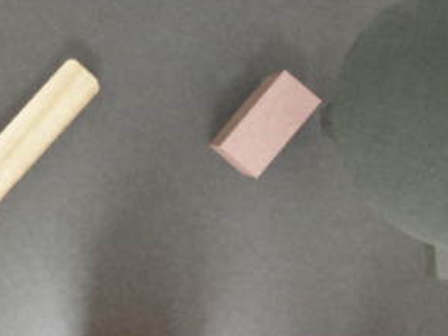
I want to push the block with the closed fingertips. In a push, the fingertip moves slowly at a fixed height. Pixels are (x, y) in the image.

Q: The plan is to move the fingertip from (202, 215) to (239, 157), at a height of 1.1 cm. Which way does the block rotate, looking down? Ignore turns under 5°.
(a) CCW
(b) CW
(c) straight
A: c
